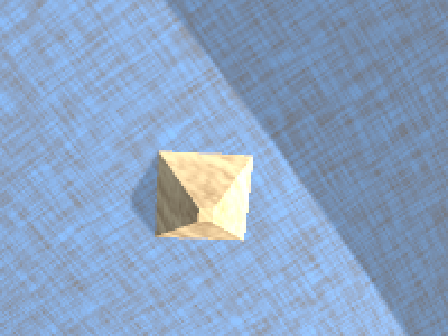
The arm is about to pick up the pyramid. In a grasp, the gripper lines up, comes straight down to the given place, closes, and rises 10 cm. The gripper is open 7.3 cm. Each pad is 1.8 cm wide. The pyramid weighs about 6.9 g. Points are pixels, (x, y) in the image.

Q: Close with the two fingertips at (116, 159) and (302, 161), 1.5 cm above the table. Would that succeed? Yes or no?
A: No
